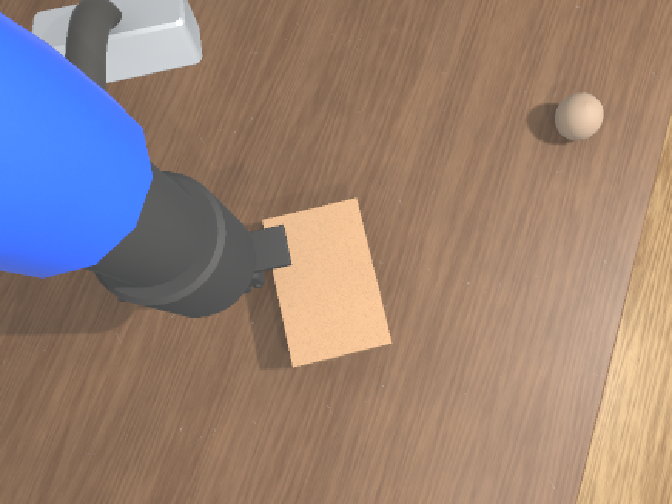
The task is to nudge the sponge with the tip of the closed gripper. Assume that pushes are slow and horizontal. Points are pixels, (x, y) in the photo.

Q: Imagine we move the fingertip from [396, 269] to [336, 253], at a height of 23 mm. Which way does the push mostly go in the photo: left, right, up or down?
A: left

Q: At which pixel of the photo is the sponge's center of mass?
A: [328, 283]

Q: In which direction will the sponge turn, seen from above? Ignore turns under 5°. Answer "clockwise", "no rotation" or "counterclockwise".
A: counterclockwise
